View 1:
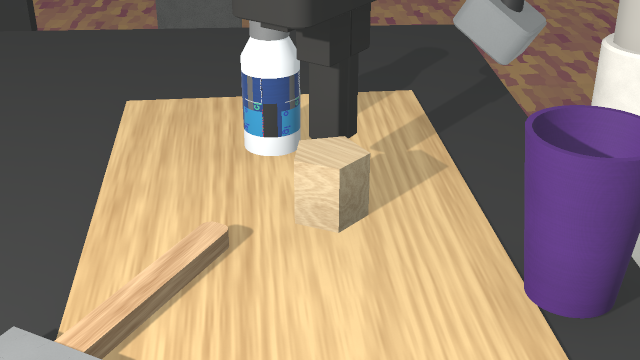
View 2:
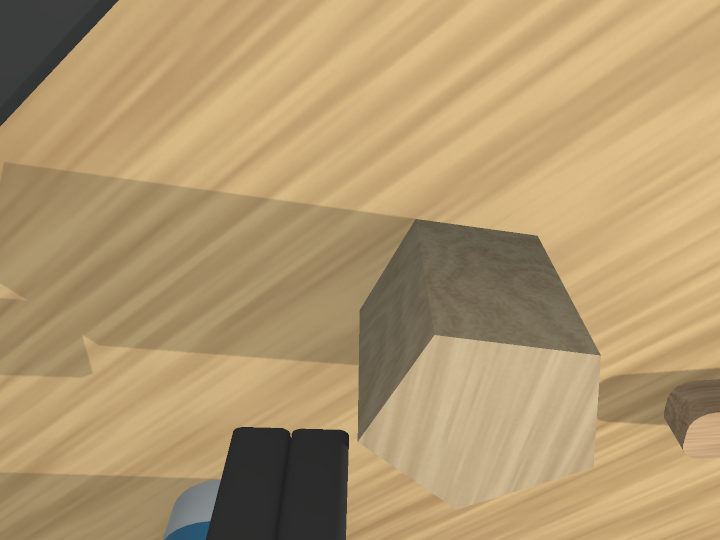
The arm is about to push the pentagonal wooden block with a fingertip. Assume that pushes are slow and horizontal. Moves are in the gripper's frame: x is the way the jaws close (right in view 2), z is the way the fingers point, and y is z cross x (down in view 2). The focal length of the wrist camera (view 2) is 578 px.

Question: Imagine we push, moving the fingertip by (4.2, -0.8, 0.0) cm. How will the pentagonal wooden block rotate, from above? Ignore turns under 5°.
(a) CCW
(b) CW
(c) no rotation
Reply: a

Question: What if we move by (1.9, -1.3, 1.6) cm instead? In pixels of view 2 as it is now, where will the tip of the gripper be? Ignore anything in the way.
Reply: (378, 370)

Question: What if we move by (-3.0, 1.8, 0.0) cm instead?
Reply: (170, 507)

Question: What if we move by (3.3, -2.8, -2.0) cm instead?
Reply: (471, 451)

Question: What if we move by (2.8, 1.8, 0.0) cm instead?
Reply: (410, 513)

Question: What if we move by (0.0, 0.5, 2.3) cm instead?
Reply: (303, 402)
